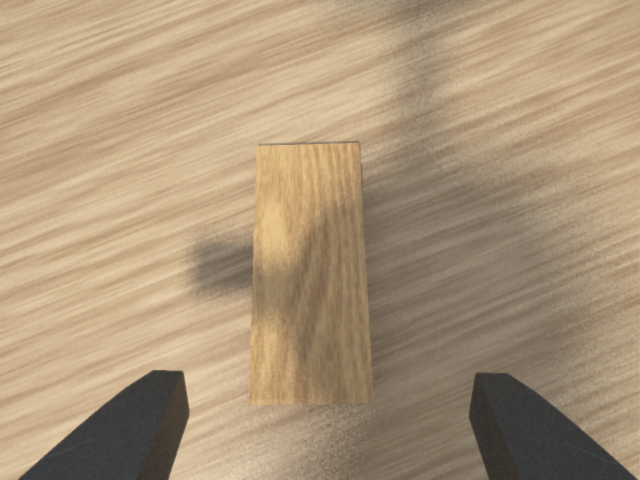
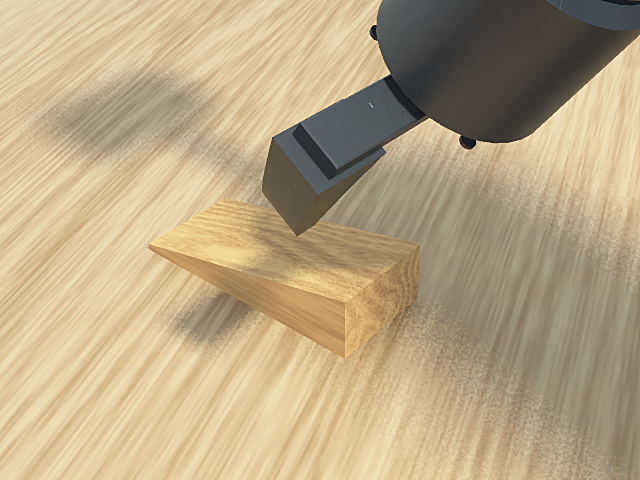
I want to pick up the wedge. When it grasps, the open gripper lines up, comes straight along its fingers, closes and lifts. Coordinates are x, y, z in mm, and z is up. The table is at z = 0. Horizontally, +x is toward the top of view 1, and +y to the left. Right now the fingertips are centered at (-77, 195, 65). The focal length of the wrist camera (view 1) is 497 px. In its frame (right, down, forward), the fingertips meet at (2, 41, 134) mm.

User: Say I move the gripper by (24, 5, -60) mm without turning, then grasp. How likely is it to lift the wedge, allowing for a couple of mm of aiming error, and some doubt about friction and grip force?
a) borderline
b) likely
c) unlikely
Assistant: b
